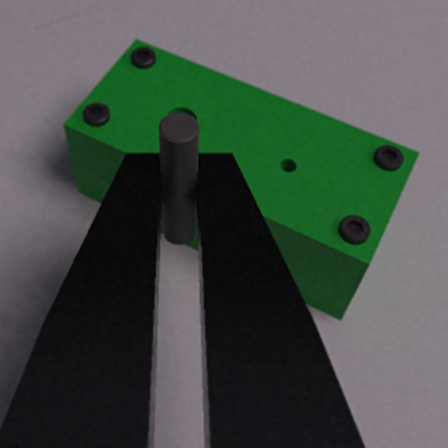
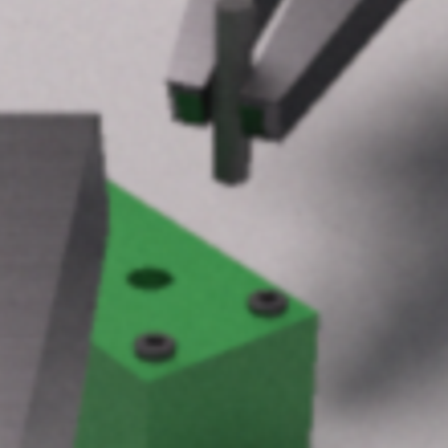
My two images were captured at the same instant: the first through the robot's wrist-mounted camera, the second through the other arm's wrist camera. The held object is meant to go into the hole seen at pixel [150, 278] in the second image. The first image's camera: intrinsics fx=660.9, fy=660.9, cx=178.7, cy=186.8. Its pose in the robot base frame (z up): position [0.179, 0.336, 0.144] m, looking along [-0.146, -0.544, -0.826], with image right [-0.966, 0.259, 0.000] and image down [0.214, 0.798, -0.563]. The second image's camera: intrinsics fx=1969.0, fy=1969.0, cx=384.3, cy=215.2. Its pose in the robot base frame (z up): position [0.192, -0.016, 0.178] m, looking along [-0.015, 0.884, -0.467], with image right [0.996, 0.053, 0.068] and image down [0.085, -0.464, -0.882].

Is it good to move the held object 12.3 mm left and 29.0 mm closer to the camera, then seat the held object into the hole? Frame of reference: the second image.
Not yet. Swing the held object's rear end 2.1° farther from the camera, pivoting on its leading end. Then make that move, and slide it straight in.
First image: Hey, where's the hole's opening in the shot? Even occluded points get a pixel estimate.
(180, 119)
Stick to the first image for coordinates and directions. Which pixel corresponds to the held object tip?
(179, 232)
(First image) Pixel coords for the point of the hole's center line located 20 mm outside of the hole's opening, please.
(181, 55)
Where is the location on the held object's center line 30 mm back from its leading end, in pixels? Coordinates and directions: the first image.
(179, 132)
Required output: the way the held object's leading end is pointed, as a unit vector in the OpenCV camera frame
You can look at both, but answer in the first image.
[0.00, 0.59, 0.80]
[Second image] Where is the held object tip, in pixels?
(231, 178)
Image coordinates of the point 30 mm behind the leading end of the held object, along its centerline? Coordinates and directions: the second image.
(234, 10)
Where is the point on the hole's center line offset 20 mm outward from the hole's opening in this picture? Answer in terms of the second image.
(152, 160)
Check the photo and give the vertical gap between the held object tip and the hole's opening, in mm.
2.7 mm
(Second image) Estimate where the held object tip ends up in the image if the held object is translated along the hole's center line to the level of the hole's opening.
(230, 192)
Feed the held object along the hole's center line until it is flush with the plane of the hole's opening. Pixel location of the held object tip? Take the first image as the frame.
(179, 239)
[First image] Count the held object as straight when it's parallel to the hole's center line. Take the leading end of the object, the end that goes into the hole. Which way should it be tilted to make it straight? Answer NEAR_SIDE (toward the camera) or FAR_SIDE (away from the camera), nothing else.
FAR_SIDE
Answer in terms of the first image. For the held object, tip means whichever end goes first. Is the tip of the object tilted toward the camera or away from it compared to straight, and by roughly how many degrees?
Toward the camera, 2.2°
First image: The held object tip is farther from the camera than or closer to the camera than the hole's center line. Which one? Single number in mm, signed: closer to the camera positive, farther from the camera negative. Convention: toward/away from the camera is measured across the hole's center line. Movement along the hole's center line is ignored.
31.4
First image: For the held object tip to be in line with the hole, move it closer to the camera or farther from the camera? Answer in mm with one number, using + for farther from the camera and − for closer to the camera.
31.4
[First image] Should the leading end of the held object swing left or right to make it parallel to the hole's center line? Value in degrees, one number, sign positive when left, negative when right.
0.1
